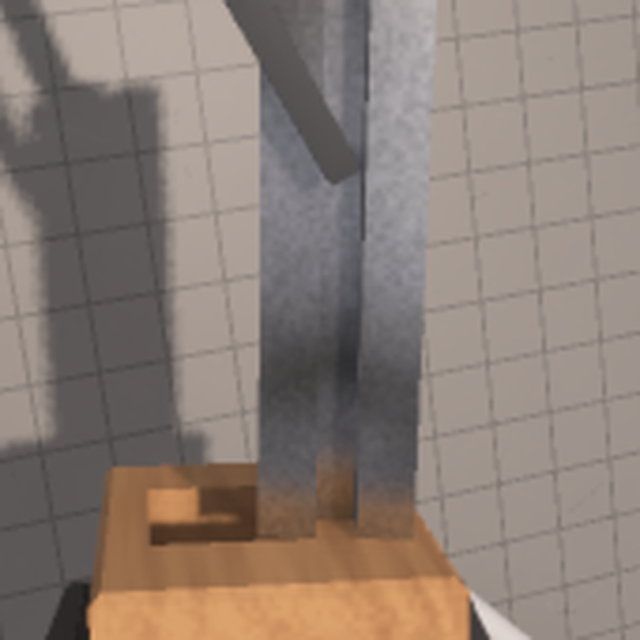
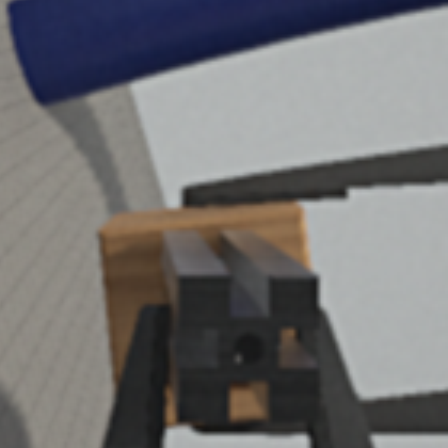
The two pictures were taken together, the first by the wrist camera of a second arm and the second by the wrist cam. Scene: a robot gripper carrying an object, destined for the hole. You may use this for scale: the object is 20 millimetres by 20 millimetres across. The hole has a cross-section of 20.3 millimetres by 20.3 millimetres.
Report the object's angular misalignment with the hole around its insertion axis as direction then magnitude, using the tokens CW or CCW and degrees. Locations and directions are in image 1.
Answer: CW 7
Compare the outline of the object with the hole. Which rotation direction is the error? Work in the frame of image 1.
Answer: Clockwise
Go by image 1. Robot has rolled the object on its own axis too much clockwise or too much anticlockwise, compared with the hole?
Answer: clockwise
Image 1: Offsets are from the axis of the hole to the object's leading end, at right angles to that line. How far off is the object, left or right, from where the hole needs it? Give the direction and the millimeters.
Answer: 15.3 mm right
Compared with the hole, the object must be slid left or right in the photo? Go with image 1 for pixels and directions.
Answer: Left
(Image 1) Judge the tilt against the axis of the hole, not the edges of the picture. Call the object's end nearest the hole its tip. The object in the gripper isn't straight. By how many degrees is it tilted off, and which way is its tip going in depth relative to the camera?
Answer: 4°, tip away from the camera
